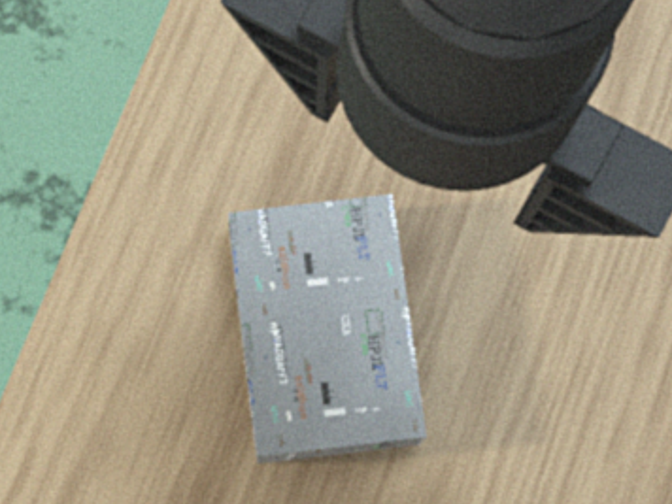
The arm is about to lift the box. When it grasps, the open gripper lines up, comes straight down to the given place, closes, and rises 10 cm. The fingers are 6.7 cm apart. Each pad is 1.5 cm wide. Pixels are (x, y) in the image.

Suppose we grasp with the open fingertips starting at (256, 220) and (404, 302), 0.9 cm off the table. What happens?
A finger hits the box on the way in.
